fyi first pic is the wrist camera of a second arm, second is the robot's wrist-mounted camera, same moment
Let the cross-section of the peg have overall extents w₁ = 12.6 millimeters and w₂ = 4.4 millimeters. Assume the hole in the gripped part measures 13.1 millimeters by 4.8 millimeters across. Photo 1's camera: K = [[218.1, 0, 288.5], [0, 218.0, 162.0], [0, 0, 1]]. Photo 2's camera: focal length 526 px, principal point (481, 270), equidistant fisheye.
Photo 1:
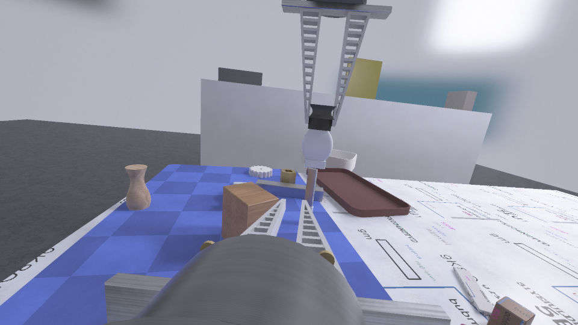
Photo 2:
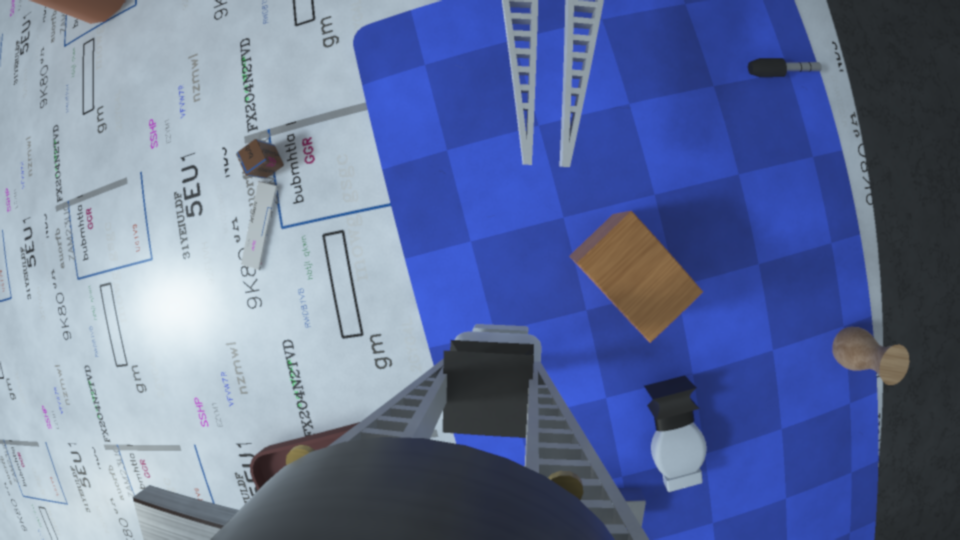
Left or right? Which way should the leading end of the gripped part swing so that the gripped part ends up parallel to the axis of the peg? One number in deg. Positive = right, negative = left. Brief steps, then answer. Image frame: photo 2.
Leading end at (500, 341)
50 mm back along its center line: (491, 377)
If it were straight, that would be at (490, 373)
The difference has a component of 2.0 px right
At about 2.96 px/mm, that's 2.0 / 2.96 = 0.7 mm
Its back end leans asin(0.7 / 50) = 1° that way, so its leading end points left
=> +1

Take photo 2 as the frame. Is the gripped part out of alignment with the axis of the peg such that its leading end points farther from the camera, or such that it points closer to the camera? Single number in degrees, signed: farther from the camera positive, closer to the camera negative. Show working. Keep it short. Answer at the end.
If it were straight, the gripped part would be seen about 13° from end-on
It's seen about 15° from end-on
Its back end leans 15 - 13 = 2° farther from the camera, so its leading end points closer to the camera
=> -2

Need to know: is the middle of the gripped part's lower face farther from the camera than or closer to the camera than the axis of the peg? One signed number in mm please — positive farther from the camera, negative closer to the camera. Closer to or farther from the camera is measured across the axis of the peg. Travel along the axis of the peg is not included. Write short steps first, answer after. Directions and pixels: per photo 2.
Photo 2: leading end at (500, 341), peg at (497, 410)
Photo 1: leading end at (314, 166), peg at (313, 168)
Let g be the gap along the axis, d the offset away from photo 2's camera, and s the offset to the right in photo 2
s ≈ -6.4 mm
In photo 2 it looks -29.1 mm out along the axis: 0.35 g + 0.94 d + 0.03 s = -29.1
In photo 1 it looks 2.6 mm out along the axis: 0.96 g + 0.26 d + 0.04 s = 2.6
Solving: g = 12.6 mm, d = -35.4 mm
=> -35.4

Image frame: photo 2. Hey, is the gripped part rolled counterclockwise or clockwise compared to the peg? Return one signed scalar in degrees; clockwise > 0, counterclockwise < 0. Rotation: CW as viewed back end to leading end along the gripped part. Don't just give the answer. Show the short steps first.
Across its leading end, its midline runs from (474, 340) to (527, 342)
Matched to the peg, that would run from (476, 331) to (525, 351)
So it's rolled about 20° counterclockwise
=> -20

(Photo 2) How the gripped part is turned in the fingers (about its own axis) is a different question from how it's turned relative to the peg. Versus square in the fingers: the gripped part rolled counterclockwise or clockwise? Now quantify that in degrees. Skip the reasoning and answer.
0 deg

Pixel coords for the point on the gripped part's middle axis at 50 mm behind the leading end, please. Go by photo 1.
(320, 122)

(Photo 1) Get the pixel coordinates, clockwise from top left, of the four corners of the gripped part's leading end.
(304, 164), (324, 166), (324, 169), (304, 166)

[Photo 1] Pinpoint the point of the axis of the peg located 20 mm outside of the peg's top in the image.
(315, 153)

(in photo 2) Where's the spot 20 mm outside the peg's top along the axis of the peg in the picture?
(494, 425)

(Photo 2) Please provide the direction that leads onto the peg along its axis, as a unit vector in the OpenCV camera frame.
[0.11, -0.08, 0.99]

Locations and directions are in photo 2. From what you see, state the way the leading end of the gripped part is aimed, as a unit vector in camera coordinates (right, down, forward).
[0.10, -0.11, 0.99]

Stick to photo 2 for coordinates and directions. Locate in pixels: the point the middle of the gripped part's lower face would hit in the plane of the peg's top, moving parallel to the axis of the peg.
(502, 335)

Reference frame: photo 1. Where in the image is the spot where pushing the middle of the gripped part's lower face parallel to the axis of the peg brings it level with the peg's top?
(312, 177)
